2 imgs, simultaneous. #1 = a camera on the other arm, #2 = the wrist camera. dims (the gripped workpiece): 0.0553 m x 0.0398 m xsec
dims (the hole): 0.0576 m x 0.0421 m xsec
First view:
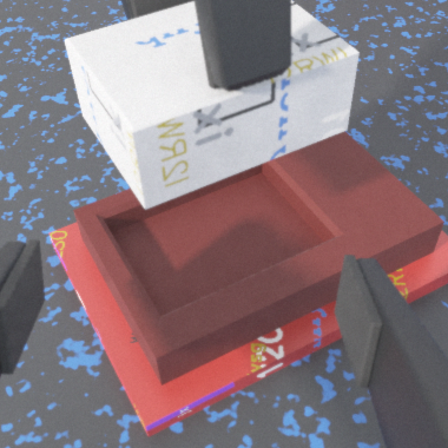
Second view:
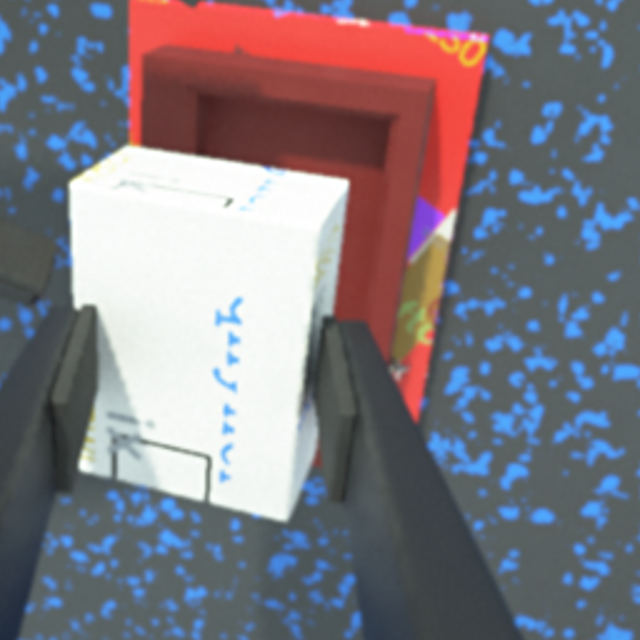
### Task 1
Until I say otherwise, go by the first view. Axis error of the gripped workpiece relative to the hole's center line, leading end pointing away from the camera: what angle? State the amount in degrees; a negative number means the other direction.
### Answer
0
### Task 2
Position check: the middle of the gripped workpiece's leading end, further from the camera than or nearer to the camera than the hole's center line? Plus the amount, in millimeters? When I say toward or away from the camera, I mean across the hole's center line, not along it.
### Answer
0.0 mm
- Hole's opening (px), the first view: (217, 224)
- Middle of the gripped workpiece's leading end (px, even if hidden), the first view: (212, 124)
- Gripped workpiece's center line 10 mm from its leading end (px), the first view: (210, 91)
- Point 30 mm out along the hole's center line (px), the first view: (213, 146)
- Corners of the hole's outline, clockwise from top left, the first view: (102, 215), (262, 153), (336, 233), (160, 312)
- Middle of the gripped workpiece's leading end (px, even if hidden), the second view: (227, 306)
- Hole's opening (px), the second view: (279, 237)
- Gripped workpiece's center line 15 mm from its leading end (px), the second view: (200, 342)
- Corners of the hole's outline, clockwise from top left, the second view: (194, 94), (390, 122), (355, 367), (186, 332)
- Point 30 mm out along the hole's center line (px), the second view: (238, 290)
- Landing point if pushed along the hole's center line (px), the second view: (278, 237)
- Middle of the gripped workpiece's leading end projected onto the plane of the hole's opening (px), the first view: (217, 224)
